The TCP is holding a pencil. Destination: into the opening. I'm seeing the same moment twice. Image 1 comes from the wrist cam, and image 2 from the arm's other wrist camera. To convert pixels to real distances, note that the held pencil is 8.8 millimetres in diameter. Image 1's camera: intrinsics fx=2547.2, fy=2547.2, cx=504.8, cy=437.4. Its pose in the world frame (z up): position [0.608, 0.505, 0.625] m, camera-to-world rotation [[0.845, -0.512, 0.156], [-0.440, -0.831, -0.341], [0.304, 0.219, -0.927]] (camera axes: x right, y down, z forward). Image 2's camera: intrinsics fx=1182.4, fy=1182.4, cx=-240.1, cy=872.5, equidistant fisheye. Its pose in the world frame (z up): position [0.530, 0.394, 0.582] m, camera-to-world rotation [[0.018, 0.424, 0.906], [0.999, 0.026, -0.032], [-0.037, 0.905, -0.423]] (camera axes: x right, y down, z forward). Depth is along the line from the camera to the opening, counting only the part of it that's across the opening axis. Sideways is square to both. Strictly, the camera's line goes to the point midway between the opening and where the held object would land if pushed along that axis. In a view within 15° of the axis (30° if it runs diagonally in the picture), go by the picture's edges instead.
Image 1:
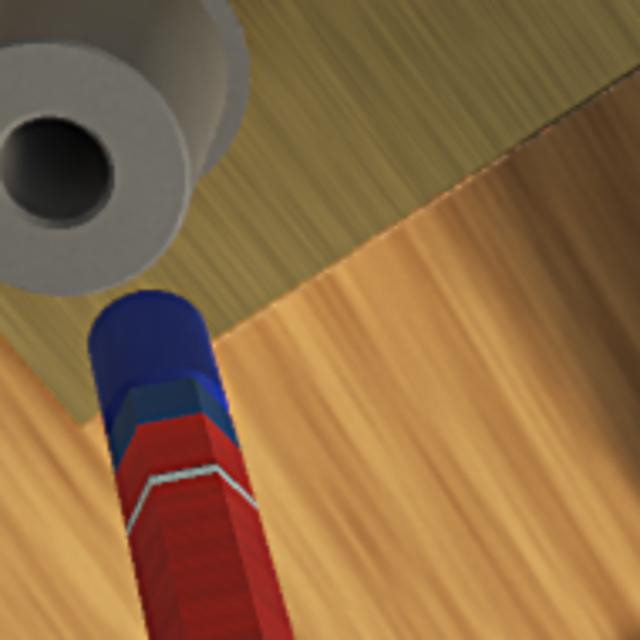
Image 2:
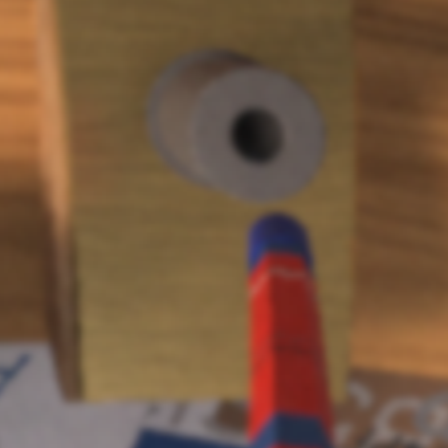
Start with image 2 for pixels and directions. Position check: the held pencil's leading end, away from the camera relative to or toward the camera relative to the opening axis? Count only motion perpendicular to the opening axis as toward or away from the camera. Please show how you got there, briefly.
Image 2: leading end at (279, 238), opening at (259, 135)
Image 1: leading end at (146, 334), opening at (52, 171)
Let g be the gap along the axis, d the offset away from image 2's camera, and s the offset downward in image 2
s ≈ 13.3 mm
In image 2 it looks 7.6 mm out along the axis: 0.29 g + 0.95 d - 0.1 s = 7.6
In image 1 it looks 7.6 mm out along the axis: 0.4 g - 0.74 d - 0.54 s = 7.6
Solving: g = 34.7 mm, d = -1.2 mm
Final answer: toward

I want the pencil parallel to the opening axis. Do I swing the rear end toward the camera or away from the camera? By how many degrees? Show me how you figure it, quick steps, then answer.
Leading end at (279, 238)
50 mm back along its center line: (290, 392)
If it were straight, that would be at (411, 337)
The difference has a component of 68.6 px toward the camera
At about 8.65 px/mm, that's 68.6 / 8.65 = 7.9 mm
Its rear end leans asin(7.9 / 50) = 9° that way, so its leading end points away from the camera
Final answer: away, 9°

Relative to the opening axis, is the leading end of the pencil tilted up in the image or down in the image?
up
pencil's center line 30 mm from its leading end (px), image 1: (205, 575)
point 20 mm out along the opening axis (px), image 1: (6, 262)
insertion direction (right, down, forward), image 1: [0.02, -0.45, 0.89]
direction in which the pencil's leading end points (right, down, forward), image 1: [-0.24, -0.55, 0.80]
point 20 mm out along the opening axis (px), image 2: (295, 151)
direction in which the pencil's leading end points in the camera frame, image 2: [0.33, -0.75, 0.57]
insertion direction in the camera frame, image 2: [0.10, -0.66, 0.74]
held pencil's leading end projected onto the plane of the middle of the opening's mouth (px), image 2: (220, 198)
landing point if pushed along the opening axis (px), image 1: (206, 166)
